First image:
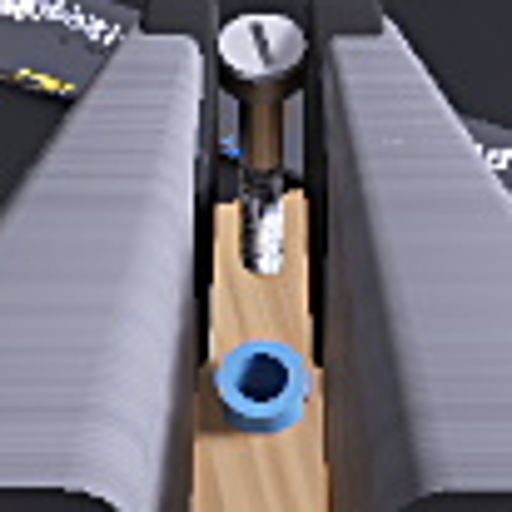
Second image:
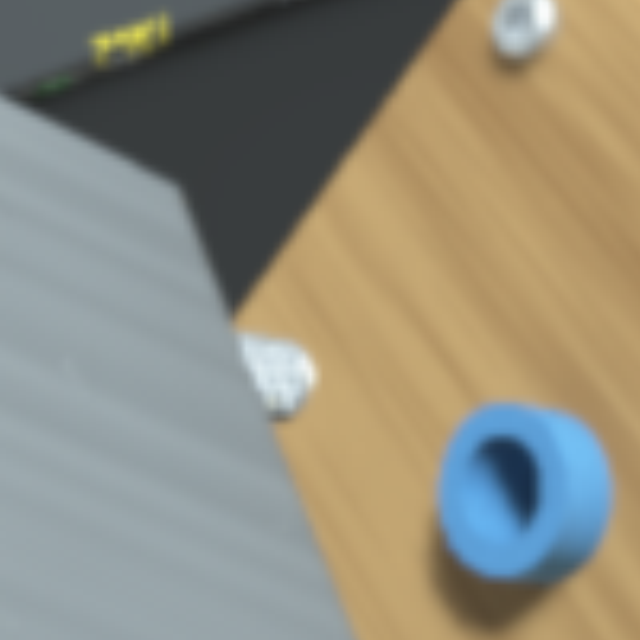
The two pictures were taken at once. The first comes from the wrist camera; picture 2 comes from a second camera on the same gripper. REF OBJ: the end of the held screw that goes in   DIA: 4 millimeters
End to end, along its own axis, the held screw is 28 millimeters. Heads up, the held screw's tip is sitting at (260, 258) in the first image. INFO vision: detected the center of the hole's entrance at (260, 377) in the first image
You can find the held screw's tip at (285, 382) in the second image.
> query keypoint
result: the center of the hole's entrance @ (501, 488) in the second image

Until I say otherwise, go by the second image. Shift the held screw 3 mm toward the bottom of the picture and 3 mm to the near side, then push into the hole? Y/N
Yes. It's already straight, so go ahead.
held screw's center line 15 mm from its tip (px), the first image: (261, 151)
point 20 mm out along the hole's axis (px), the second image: (209, 434)
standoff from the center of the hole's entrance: 13 mm
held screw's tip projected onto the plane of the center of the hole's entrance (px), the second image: (470, 420)
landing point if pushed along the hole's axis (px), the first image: (260, 341)
